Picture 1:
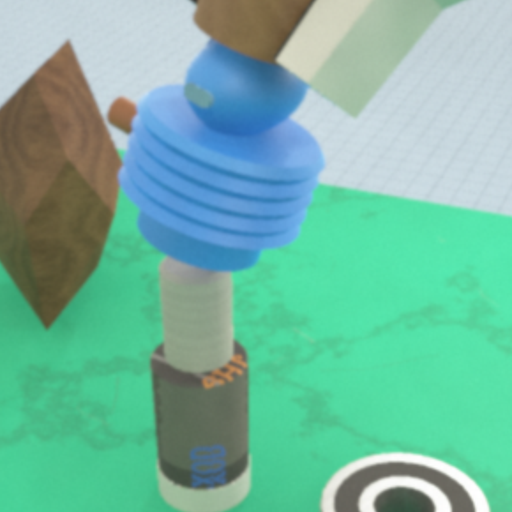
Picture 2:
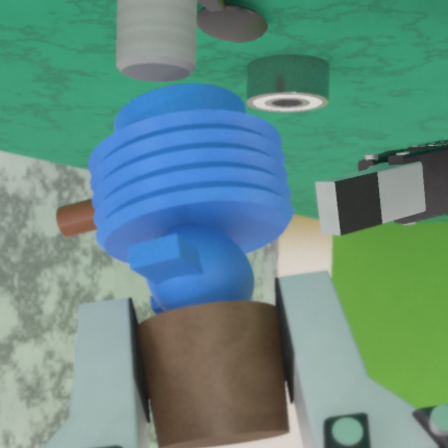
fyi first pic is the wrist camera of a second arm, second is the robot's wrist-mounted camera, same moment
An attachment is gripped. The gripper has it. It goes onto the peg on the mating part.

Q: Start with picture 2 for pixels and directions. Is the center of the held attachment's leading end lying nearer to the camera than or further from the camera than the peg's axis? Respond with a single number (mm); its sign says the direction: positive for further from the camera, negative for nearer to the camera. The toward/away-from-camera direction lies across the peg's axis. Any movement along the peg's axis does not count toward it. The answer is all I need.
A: 1.8
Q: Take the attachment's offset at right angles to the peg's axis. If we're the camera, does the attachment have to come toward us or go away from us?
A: toward us
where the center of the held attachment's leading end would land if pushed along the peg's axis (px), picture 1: [199, 274]
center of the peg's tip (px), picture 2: [155, 72]
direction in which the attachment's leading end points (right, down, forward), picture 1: [-0.29, 0.77, 0.57]
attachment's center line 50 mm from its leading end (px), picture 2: [212, 359]
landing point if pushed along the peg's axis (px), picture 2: [180, 76]
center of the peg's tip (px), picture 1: [194, 262]
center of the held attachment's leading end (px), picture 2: [179, 118]
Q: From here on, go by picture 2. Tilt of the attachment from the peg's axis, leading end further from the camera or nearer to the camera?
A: further
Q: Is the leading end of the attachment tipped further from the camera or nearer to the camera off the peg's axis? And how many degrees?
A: further, 17°
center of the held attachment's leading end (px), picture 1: [198, 238]
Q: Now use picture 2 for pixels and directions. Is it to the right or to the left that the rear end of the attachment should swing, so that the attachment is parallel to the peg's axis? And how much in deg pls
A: left, 8°
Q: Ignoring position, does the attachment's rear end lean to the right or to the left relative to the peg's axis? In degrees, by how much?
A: right, 8°
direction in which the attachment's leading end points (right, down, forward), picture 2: [-0.13, -0.96, 0.24]
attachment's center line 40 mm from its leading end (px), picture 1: [257, 52]
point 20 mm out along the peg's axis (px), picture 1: [191, 176]
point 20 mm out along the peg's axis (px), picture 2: [153, 173]
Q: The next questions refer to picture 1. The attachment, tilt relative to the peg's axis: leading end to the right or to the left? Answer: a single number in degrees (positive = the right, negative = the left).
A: -18
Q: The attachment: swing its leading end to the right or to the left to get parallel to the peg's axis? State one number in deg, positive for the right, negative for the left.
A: 18
